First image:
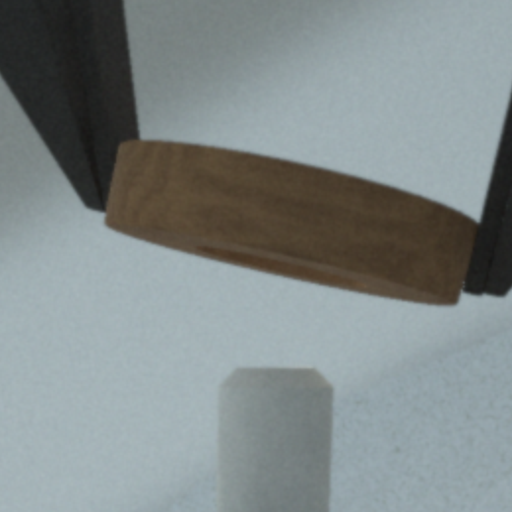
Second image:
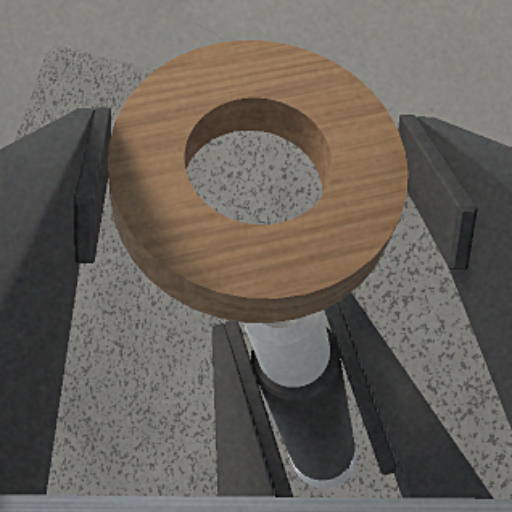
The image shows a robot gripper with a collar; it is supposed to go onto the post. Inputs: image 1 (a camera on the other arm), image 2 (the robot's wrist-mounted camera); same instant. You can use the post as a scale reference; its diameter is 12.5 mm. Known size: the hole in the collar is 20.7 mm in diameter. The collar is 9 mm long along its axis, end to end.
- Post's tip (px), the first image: [275, 367]
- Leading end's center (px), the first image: [279, 266]
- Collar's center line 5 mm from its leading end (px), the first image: [289, 222]
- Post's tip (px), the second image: [278, 301]
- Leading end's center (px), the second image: [252, 189]
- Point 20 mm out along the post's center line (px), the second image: [262, 245]
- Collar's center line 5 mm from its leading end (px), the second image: [255, 172]
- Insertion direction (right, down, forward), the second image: [0.18, 0.50, 0.85]
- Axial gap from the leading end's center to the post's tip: 11 mm
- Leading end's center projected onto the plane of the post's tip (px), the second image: [262, 223]
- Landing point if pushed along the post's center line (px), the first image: [277, 366]
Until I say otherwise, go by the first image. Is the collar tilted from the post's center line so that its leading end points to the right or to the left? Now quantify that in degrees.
Left, 13 deg
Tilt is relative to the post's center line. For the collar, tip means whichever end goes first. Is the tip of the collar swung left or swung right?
It's swung left.
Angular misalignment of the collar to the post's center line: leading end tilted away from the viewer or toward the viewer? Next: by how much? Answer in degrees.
Away, 1 deg
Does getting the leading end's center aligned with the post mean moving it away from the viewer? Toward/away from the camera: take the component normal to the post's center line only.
No
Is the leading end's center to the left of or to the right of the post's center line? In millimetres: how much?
0 mm
